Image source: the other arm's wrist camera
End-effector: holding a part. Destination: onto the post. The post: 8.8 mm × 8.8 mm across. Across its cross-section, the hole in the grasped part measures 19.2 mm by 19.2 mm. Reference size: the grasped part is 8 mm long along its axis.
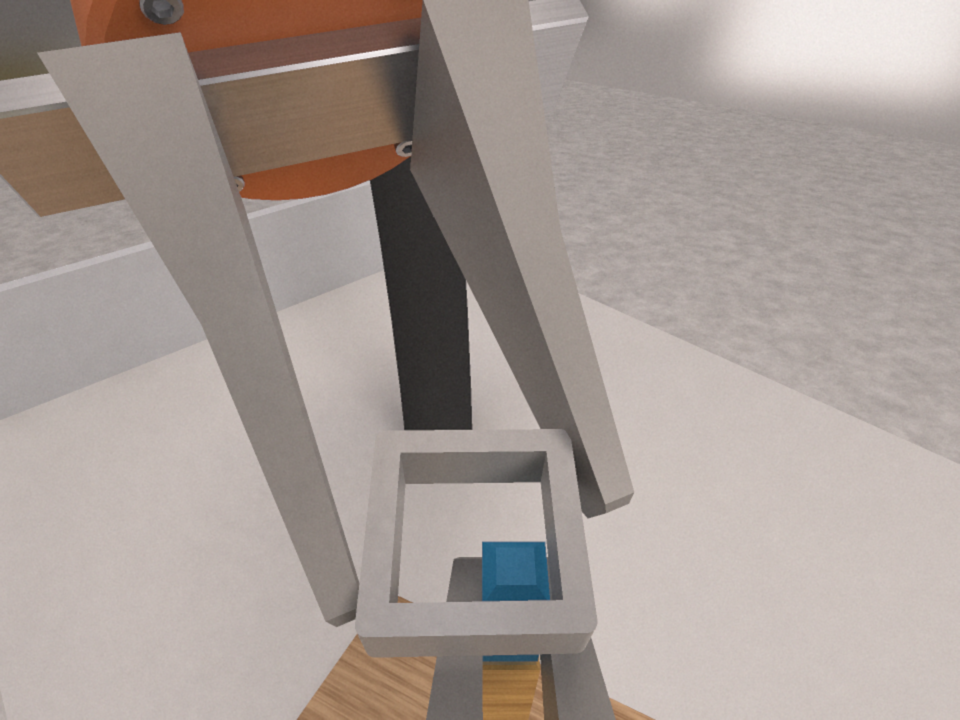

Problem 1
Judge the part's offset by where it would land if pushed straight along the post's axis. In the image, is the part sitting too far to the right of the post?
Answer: No
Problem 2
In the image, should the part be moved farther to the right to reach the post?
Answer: Yes
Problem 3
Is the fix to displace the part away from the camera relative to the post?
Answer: No
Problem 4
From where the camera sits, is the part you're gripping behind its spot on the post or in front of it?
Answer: Behind
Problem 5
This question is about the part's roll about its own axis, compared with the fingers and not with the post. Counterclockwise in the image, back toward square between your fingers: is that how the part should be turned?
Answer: Yes
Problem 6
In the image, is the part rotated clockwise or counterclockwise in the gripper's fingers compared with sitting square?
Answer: clockwise
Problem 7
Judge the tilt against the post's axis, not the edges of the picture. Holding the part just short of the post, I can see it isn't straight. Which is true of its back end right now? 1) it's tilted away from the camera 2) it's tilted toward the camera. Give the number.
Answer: 2
